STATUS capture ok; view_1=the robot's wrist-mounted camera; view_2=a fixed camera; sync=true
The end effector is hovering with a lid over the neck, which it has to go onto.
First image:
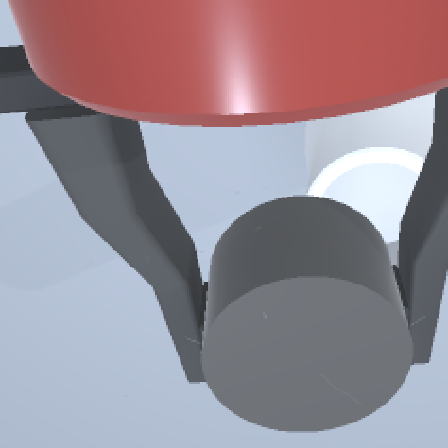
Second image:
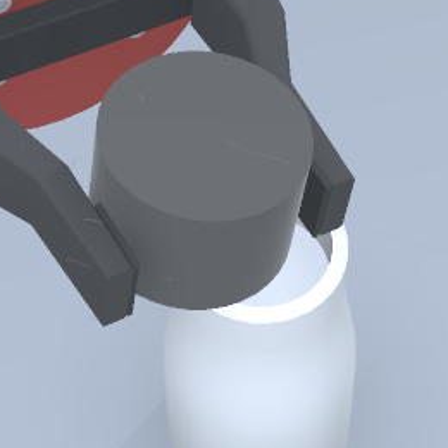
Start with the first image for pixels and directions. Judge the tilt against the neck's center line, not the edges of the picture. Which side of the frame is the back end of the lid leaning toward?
Right
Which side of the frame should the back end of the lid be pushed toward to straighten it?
Left
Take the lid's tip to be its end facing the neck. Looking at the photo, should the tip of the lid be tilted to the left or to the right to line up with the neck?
To the right.
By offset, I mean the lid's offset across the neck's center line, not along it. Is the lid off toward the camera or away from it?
away
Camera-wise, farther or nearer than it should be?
Farther
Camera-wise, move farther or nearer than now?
Nearer
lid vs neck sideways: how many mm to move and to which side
17 mm, right
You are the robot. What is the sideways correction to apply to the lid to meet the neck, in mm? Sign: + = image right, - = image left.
+17 mm
